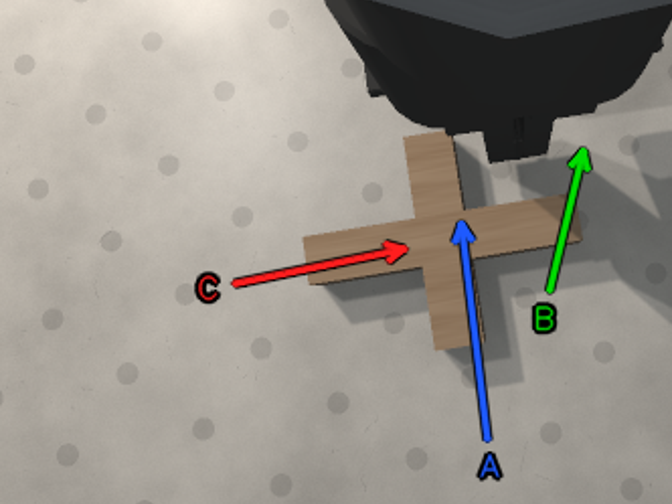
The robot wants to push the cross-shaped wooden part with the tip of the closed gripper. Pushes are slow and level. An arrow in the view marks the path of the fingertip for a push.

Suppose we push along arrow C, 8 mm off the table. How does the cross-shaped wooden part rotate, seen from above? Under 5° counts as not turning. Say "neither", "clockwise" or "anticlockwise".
neither
